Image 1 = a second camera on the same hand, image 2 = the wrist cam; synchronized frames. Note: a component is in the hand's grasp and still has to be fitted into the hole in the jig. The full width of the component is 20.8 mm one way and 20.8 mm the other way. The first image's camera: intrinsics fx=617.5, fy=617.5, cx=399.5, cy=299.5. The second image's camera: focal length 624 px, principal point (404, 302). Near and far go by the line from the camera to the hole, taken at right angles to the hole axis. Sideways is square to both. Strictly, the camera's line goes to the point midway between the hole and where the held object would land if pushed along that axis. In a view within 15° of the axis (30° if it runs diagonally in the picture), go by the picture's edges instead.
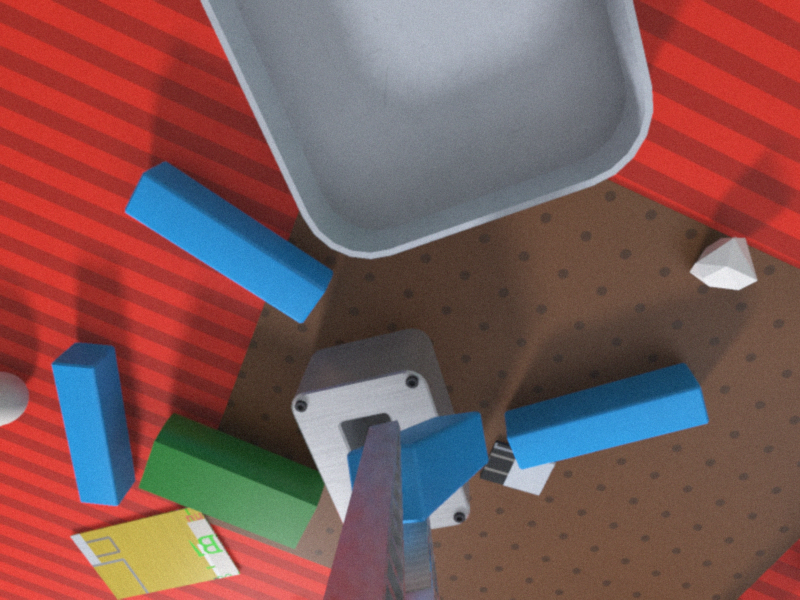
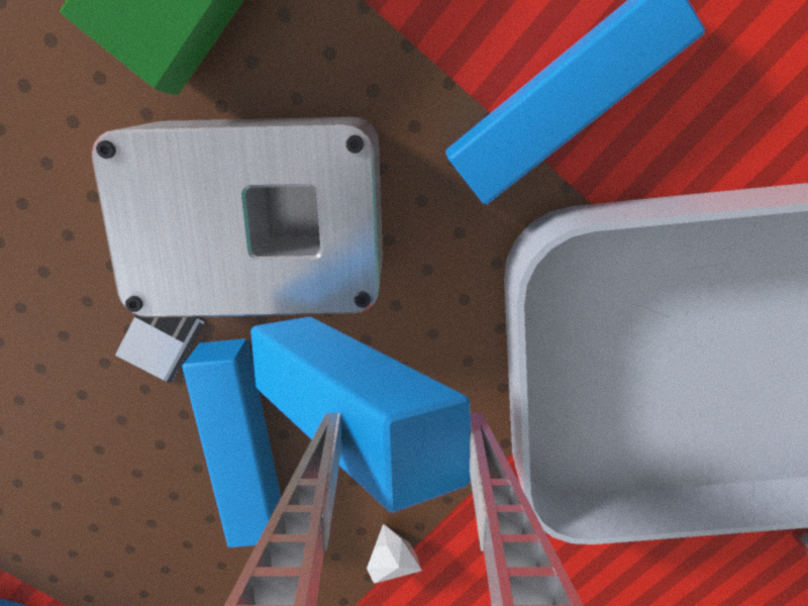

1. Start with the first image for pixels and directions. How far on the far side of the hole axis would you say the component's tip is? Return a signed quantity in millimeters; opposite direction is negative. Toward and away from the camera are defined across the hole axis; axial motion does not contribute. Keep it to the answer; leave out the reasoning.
-13.6

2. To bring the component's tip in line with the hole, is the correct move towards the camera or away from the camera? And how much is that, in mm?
Away, 13.6 mm

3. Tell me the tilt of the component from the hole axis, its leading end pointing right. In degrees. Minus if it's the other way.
17.1

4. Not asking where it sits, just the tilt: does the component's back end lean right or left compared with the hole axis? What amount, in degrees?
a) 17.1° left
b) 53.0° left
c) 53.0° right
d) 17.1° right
a

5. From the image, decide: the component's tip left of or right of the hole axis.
Right

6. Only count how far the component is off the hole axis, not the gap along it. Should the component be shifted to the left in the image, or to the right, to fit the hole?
It should be shifted to the left.

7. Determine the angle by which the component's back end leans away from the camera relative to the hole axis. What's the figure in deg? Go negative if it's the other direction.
-27.2

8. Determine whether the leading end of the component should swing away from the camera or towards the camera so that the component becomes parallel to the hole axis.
Towards
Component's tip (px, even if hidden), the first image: (459, 439)
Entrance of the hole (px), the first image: (371, 439)
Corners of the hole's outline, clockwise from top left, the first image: (338, 423), (387, 413), (403, 454), (355, 463)
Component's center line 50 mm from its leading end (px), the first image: (422, 462)
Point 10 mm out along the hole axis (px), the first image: (368, 454)
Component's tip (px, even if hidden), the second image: (284, 352)
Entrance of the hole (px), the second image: (282, 222)
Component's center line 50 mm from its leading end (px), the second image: (354, 401)
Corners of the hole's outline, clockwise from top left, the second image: (243, 188), (315, 186), (320, 256), (251, 257)
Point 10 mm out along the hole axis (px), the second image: (276, 230)
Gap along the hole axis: 11.3 mm
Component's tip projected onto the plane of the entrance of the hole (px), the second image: (290, 338)
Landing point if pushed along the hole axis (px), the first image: (459, 422)

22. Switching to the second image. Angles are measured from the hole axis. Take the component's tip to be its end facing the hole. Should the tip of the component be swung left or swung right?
It should be swung right.

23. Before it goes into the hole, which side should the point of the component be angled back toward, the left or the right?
It should be angled back toward the right.

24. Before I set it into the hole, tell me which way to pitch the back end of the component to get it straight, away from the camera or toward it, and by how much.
Away from the camera by 23.6°

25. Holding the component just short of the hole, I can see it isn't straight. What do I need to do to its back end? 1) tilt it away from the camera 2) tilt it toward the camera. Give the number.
1
